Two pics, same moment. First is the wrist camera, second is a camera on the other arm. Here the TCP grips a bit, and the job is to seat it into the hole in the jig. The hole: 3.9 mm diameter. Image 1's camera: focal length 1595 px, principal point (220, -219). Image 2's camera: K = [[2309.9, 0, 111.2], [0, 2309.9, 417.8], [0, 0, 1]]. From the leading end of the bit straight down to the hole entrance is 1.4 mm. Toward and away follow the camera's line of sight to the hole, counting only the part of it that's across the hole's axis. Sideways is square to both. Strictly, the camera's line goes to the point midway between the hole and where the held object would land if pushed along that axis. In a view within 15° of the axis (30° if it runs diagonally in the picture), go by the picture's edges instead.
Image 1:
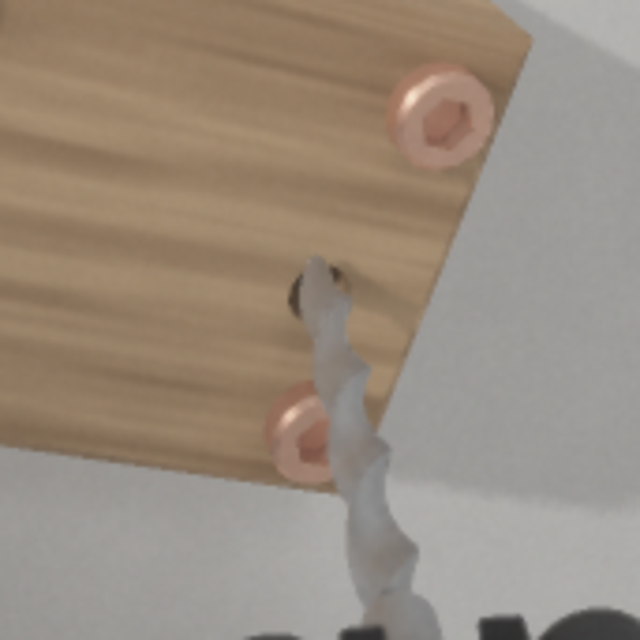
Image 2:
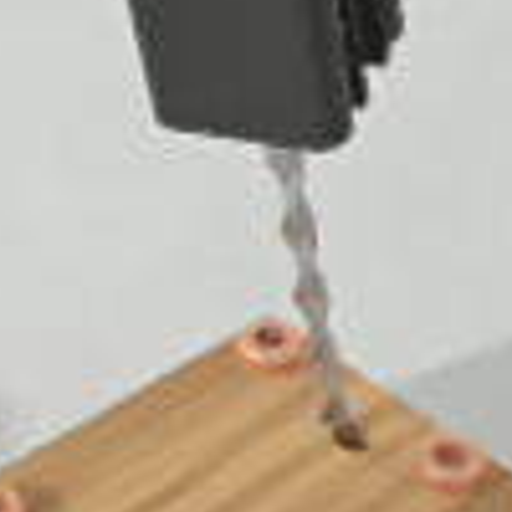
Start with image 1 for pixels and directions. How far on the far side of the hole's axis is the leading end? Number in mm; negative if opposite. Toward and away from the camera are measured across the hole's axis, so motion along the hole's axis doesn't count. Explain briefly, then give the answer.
Image 1: leading end at (321, 278), hole at (319, 294)
Image 2: leading end at (333, 420), hole at (354, 437)
Let g be the gap along the axis, d the offset away from image 1's camera, and s the offset to the right in image 1
s ≈ 0.6 mm
In image 1 it looks -0.7 mm out along the axis: 0.6 g + 0.8 d = -0.7
In image 2 it looks -2.0 mm across the axis (right is positive): 0.98 d - 0.19 s = -2.0
Solving: g = 1.4 mm, d = -1.9 mm
=> -1.9
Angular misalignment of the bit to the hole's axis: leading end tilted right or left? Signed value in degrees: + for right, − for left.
8
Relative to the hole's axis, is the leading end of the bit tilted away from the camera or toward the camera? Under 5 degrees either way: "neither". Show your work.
If it were straight, the bit would be seen about 37° from end-on
It's seen about 25° from end-on
Its back end leans 37 - 25 = 12° toward the camera, so its leading end points away from the camera
=> Away
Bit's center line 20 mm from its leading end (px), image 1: (362, 463)
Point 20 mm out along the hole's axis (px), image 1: (451, 515)
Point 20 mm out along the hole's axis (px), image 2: (377, 254)
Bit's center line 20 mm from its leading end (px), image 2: (304, 264)
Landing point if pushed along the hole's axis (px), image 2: (331, 432)
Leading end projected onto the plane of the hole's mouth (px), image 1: (313, 266)
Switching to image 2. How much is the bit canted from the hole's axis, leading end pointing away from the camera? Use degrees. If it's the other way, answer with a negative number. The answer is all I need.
11
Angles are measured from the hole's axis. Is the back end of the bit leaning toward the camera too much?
Yes
